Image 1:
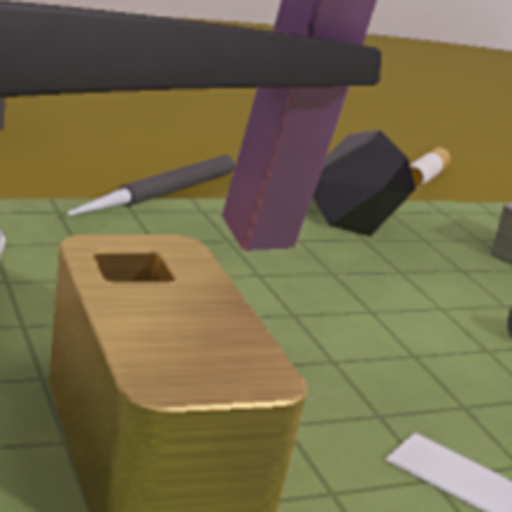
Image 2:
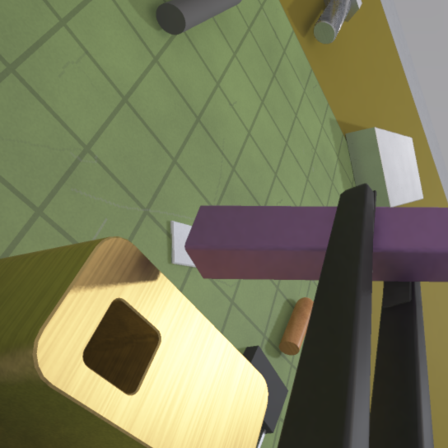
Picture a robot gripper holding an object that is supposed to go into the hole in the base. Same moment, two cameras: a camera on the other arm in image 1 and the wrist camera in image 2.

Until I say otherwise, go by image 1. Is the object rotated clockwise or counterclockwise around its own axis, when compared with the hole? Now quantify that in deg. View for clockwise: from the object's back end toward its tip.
Counterclockwise, 5.9°
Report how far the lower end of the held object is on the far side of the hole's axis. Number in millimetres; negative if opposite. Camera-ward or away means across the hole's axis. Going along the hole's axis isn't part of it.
11.2
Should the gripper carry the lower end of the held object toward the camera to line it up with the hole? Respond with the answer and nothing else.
Yes
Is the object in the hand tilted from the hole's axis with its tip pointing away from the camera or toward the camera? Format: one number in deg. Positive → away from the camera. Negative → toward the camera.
13.8
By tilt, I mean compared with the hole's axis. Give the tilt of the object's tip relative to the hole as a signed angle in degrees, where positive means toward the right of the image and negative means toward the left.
-5.7°
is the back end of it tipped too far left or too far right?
right
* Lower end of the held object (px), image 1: (258, 230)
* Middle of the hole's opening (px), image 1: (133, 265)
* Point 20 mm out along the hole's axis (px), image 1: (143, 184)
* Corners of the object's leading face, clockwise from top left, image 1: (219, 213), (272, 210), (297, 247), (242, 251)
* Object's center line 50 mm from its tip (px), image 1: (316, 41)
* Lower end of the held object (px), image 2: (203, 242)
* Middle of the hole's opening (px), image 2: (125, 346)
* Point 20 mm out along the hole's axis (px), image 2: (203, 335)
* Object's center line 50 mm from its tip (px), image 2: (396, 244)
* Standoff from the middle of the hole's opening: 8.8 mm
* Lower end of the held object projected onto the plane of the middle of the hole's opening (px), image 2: (174, 247)
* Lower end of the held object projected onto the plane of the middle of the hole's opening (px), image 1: (252, 263)
